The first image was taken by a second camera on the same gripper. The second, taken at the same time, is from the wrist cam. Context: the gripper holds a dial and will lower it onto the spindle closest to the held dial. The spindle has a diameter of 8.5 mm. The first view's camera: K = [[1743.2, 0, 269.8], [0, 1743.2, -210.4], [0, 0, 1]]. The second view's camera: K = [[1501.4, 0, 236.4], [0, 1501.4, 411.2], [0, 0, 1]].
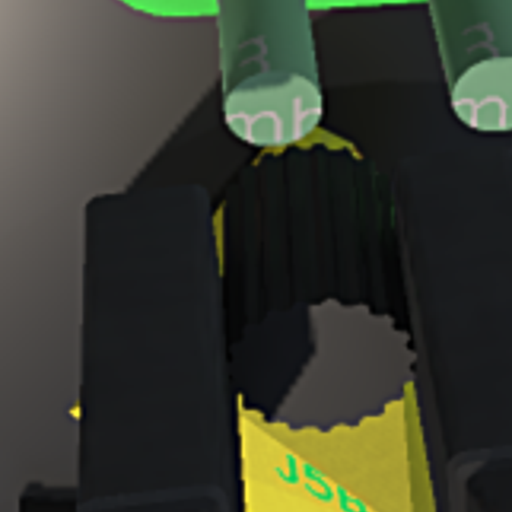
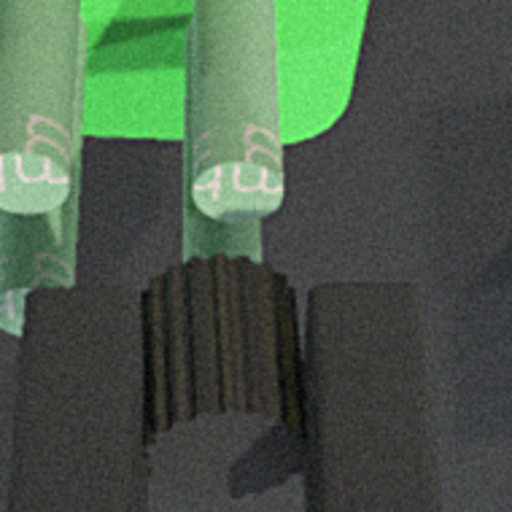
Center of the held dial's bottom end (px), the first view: (309, 207)
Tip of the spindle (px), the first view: (273, 108)
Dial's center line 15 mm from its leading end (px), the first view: (319, 354)
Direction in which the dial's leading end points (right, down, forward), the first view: [-0.03, -0.52, 0.86]
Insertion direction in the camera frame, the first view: [-0.07, -0.51, 0.86]
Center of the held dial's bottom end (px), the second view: (217, 303)
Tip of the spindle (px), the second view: (238, 193)
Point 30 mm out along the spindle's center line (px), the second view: (243, 464)
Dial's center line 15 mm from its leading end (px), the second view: (226, 444)
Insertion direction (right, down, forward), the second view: [-0.01, -0.84, 0.55]
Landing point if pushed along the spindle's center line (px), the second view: (216, 195)
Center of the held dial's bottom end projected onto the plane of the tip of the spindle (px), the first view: (296, 103)
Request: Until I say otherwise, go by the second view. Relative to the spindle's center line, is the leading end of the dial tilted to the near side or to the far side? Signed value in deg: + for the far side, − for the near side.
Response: 0
